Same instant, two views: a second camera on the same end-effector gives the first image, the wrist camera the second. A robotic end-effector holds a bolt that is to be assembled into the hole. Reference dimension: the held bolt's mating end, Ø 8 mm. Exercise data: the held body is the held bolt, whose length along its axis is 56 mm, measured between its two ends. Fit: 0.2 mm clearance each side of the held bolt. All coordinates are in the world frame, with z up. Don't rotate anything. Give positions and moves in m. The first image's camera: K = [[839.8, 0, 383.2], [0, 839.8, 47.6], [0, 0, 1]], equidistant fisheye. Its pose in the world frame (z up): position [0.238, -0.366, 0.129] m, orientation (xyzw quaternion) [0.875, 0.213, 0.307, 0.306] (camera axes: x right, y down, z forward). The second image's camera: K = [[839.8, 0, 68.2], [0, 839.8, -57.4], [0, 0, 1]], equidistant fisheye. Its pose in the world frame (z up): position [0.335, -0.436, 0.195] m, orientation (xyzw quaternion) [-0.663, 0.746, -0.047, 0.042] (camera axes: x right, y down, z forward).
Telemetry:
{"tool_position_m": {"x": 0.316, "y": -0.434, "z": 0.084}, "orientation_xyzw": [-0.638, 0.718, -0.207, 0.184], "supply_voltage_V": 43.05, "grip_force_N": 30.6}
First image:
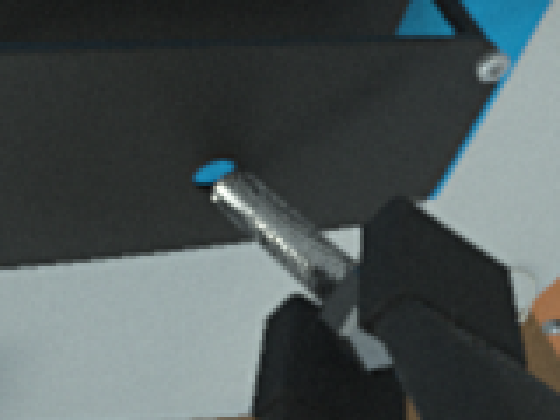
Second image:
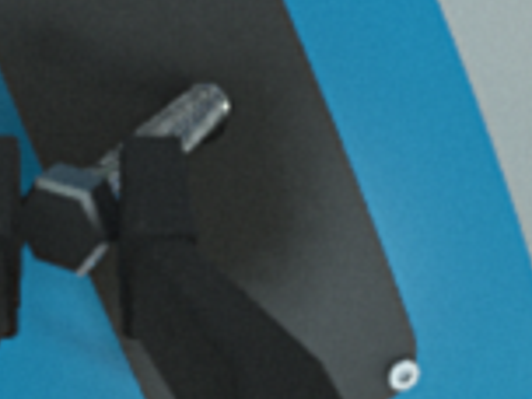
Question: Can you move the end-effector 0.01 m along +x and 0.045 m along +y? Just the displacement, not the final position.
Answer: {"x": 0.010, "y": 0.045, "z": 0.000}
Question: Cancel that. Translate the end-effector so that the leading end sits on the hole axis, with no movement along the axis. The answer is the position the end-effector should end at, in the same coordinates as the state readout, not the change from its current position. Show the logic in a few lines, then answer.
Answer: Now at {"x": 0.316, "y": -0.434, "z": 0.084}
Move by {"x": -0.003, "y": 0.001, "z": 0.000}
x: 0.316 - 0.003 = 0.313
y: -0.434 + 0.001 = -0.433
z: 0.084 + 0.000 = 0.084
=> {"x": 0.313, "y": -0.433, "z": 0.084}
